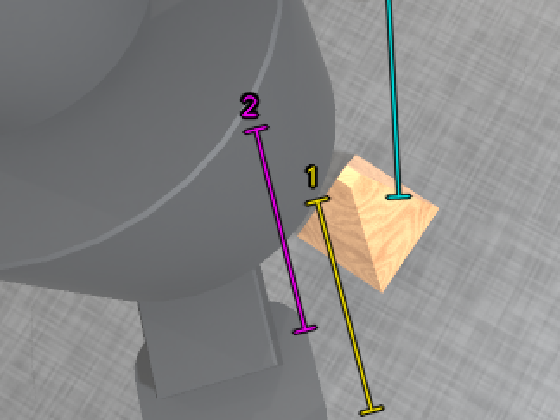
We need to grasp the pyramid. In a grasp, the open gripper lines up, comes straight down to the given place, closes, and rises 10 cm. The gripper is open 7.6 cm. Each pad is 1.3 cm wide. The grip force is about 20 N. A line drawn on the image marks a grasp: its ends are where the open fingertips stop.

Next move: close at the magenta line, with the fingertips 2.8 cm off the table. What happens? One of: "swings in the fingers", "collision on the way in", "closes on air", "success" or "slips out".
closes on air
